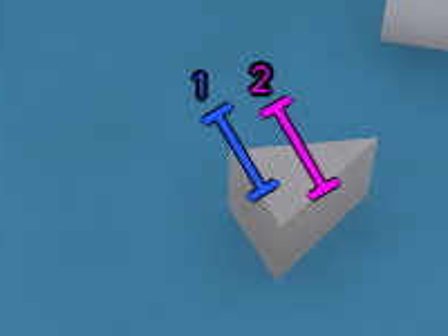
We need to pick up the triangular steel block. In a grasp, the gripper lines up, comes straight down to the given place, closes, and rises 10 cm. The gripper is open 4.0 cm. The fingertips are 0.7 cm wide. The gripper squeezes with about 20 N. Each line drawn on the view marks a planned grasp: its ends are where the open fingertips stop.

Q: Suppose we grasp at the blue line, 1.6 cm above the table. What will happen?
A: A finger hits the triangular steel block on the way in.
